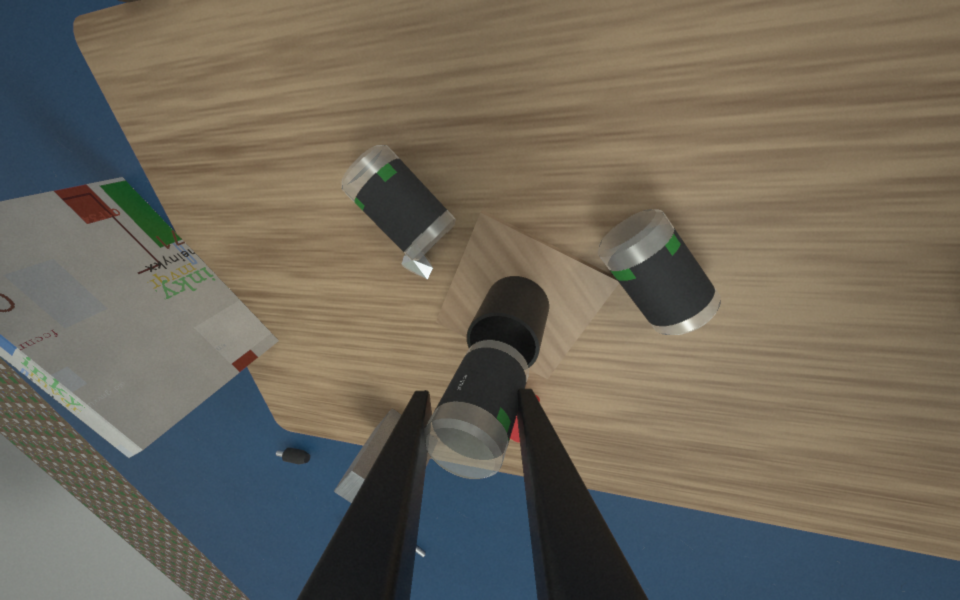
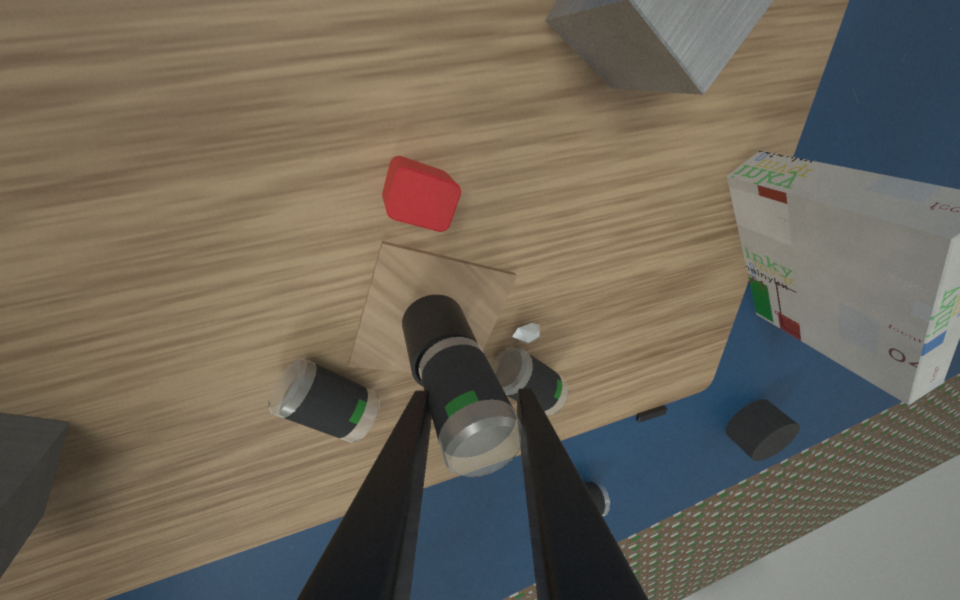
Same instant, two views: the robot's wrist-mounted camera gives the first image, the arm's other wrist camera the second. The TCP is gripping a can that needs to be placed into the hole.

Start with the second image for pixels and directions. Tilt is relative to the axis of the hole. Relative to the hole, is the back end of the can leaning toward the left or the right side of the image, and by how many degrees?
Toward the right side, 2 degrees
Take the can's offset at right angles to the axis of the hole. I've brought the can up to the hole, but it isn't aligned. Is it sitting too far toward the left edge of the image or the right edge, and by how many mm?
The right edge, 2 mm
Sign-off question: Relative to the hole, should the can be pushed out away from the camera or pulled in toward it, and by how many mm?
Out away from the camera, 6 mm
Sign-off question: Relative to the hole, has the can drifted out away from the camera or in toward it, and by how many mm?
In toward the camera, 6 mm
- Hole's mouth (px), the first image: [502, 344]
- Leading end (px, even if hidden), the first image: [497, 364]
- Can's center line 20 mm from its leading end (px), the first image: [483, 396]
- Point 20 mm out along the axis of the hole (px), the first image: [490, 374]
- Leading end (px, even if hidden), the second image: [451, 361]
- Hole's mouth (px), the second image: [447, 363]
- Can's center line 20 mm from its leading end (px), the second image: [464, 393]
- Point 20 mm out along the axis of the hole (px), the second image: [458, 395]
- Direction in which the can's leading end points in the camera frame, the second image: [-0.32, -0.50, 0.80]
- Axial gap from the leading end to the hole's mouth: 6 mm
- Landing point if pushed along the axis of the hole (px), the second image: [447, 352]
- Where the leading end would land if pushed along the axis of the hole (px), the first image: [500, 355]
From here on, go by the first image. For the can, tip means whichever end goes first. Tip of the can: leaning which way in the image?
Right
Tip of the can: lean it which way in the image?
Left
